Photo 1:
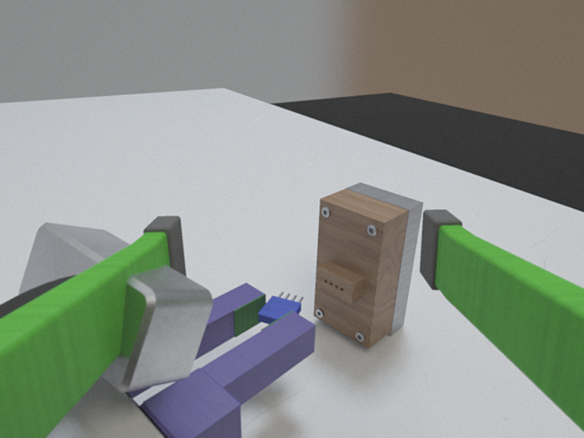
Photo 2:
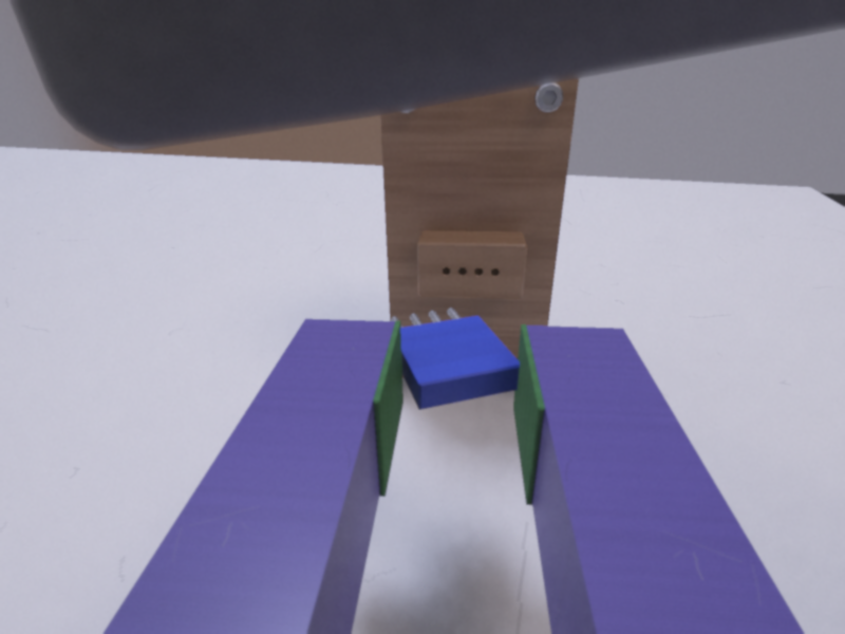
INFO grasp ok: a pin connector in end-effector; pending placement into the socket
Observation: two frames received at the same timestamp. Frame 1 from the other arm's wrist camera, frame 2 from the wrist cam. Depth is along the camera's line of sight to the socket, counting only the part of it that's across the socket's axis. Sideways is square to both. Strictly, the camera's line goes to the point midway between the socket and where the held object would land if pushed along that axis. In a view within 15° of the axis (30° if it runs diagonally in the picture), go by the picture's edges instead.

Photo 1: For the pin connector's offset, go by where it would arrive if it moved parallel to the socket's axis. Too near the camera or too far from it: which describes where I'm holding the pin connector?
Too far from it.
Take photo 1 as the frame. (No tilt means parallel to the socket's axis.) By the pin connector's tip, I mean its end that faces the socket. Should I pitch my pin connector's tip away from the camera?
No.
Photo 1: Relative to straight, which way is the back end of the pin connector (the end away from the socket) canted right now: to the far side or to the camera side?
Camera side
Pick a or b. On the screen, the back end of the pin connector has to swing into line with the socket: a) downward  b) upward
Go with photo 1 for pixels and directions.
b
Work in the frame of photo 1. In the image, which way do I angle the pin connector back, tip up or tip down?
Tip down
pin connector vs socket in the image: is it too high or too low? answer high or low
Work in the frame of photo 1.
high
